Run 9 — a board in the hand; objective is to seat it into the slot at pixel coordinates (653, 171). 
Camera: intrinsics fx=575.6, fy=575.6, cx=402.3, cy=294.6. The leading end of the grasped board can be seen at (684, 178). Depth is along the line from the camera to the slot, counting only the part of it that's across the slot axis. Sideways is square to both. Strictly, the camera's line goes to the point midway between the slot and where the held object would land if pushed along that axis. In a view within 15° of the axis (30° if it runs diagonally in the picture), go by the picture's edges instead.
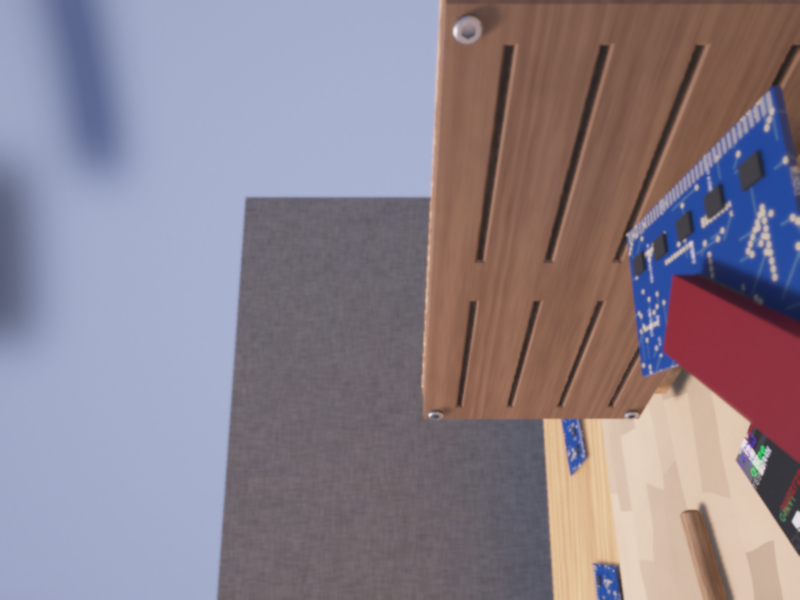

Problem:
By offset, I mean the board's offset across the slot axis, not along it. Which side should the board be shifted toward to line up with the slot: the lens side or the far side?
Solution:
the far side

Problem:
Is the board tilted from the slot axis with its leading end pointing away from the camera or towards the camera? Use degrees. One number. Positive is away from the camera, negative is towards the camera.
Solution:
-20.8

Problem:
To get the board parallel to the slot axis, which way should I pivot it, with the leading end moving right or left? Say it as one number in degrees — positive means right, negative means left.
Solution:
-15.4

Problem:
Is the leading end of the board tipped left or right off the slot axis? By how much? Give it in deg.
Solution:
Right, 15.4°
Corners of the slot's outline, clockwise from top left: (696, 49), (705, 49), (621, 259), (614, 259)
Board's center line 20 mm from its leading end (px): (695, 253)
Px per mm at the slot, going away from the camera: 2.5
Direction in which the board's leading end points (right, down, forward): [0.01, -0.96, 0.28]
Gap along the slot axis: 22.2 mm
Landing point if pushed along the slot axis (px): (658, 128)
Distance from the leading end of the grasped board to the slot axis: 14.7 mm
